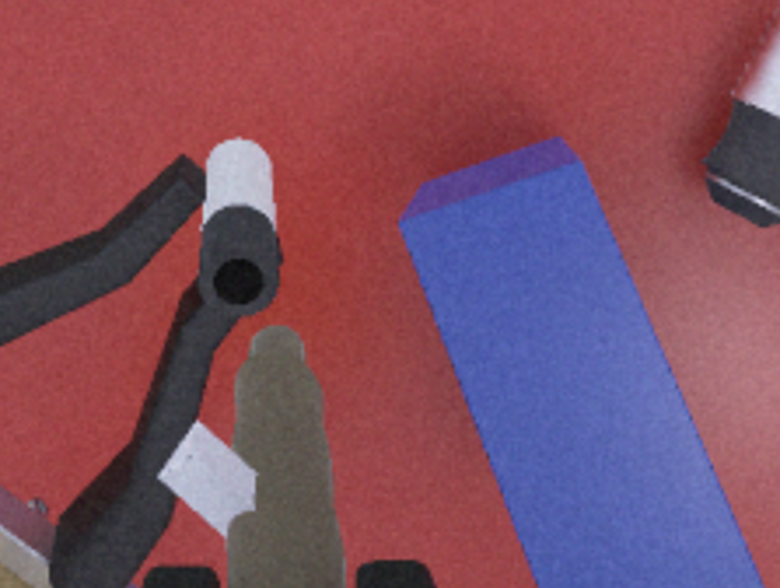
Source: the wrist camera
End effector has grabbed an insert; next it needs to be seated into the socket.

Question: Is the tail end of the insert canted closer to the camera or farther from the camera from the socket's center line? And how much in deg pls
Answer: Closer, 10°

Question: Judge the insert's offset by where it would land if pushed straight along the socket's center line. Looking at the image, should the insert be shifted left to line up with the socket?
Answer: Yes

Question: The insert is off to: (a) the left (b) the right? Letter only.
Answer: b

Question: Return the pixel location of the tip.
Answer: (276, 351)

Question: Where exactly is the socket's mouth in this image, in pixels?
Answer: (238, 282)

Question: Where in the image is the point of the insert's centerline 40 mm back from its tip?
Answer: (285, 538)

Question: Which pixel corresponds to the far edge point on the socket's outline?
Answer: (239, 305)

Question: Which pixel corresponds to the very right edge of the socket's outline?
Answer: (264, 281)

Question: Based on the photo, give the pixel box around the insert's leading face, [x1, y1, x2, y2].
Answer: [249, 323, 304, 378]

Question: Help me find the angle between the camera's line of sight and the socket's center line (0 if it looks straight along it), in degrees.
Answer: 31°

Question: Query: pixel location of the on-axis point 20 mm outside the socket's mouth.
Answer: (238, 363)

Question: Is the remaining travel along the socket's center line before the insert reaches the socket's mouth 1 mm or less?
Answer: No

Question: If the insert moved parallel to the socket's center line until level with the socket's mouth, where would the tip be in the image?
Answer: (272, 284)
